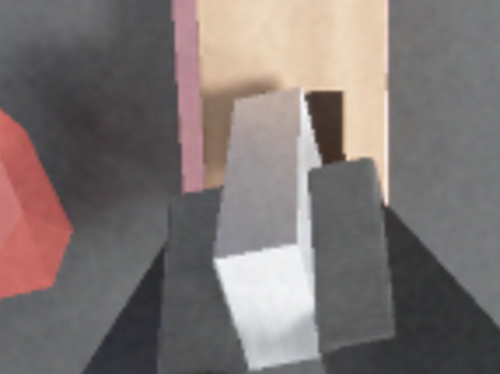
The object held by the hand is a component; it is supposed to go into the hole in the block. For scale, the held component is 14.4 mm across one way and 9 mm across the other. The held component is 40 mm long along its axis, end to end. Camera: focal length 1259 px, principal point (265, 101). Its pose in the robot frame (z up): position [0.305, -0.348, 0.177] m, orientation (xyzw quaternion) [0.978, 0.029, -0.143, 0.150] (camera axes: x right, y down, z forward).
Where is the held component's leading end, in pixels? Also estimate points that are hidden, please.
(280, 139)
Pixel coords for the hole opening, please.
(305, 148)
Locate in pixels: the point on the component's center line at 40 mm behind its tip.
(271, 310)
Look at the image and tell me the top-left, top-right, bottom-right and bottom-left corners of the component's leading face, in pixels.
(235, 98), (301, 85), (325, 178), (261, 191)
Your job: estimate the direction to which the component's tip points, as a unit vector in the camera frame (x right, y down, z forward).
[0.04, -0.42, 0.90]
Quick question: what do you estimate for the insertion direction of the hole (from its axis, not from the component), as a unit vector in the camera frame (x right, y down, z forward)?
[0.04, -0.29, 0.96]
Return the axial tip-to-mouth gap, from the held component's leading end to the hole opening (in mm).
3.5 mm
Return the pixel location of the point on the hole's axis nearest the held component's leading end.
(305, 156)
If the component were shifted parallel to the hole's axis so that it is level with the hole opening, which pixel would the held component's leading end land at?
(281, 131)
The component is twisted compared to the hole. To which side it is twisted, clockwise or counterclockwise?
Counterclockwise
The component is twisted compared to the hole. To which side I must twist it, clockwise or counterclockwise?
Clockwise
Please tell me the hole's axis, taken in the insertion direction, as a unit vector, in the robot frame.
[-0.25, -0.01, -0.97]
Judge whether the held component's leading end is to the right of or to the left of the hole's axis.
Left
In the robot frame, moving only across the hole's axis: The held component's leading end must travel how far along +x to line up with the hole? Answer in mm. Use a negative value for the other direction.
3.3
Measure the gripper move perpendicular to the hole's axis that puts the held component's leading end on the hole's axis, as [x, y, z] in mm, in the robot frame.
[3.3, -2.4, -0.8]
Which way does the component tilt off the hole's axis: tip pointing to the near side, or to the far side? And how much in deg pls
Near side, 8°
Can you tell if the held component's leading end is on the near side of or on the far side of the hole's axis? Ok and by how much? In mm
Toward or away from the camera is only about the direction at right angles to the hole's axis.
Near side, 2.3 mm
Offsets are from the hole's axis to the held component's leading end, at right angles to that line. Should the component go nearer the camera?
No
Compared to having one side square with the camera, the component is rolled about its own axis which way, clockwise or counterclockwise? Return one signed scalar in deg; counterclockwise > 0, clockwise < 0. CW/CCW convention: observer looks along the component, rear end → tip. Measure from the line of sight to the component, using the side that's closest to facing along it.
16
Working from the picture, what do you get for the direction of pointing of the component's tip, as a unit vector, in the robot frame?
[-0.25, 0.13, -0.96]
